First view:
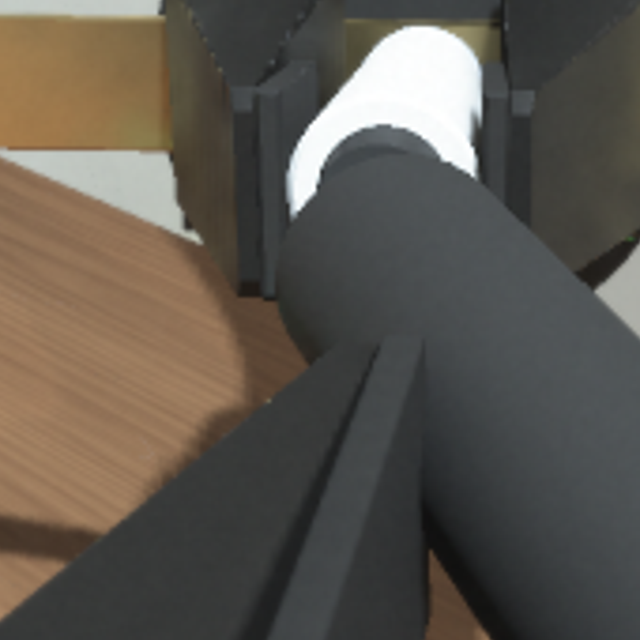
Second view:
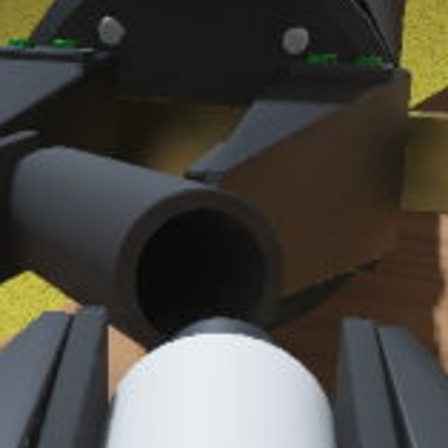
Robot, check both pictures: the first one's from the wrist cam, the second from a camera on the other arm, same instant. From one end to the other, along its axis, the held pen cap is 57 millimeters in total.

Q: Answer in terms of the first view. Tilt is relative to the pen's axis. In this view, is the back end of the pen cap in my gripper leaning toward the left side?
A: No
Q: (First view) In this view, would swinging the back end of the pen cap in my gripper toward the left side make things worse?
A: No
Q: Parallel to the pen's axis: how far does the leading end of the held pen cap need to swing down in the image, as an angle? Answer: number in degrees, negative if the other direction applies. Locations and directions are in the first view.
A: 12.2
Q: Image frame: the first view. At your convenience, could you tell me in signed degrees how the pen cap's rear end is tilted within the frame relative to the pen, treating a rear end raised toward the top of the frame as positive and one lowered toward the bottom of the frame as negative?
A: -12.2°
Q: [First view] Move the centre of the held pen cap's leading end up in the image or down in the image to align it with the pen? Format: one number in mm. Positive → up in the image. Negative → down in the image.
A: 1
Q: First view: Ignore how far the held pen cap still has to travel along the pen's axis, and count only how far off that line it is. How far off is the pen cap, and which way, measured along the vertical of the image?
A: 1 mm toward the bottom
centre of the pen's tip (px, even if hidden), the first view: (374, 223)
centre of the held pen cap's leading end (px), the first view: (394, 272)
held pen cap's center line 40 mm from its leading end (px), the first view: (635, 562)
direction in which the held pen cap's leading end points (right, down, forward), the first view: [-0.38, -0.51, 0.78]
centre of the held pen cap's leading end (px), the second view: (201, 278)
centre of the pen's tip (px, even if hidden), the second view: (223, 347)
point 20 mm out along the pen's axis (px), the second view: (227, 262)
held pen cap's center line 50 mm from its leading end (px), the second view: (72, 219)
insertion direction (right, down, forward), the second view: [-0.03, 0.46, -0.89]
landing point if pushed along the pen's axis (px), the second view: (195, 353)
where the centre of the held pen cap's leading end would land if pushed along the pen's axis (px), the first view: (404, 232)
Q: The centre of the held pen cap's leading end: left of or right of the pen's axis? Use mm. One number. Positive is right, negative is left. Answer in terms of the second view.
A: -2
